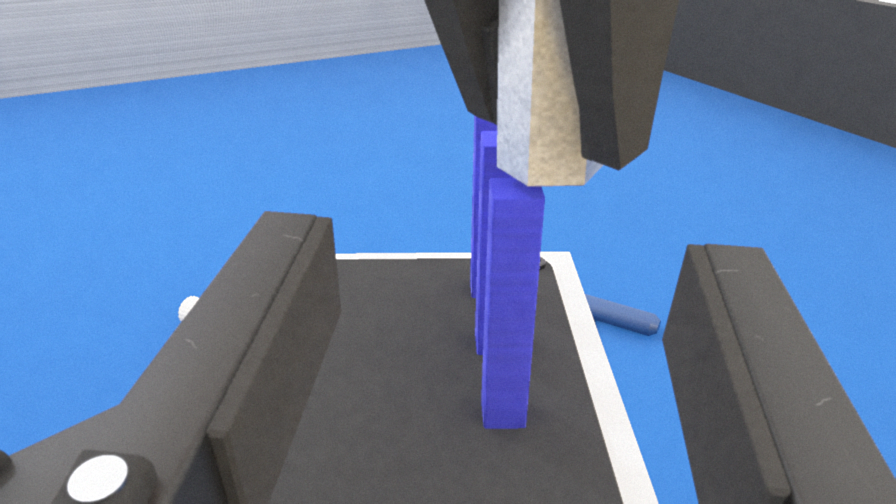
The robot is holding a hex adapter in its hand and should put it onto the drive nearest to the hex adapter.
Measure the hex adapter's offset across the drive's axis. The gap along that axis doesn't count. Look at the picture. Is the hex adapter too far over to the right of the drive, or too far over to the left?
right
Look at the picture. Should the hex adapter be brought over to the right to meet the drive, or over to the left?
left
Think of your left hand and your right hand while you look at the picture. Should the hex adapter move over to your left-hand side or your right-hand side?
It should move over to the left-hand side.
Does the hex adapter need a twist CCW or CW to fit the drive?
It needs a 32° twist CCW.
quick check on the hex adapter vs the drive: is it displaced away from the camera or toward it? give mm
away from the camera, 4 mm
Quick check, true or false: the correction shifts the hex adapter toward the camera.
True
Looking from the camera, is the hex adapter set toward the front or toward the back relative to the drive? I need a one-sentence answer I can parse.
It is set toward the back.
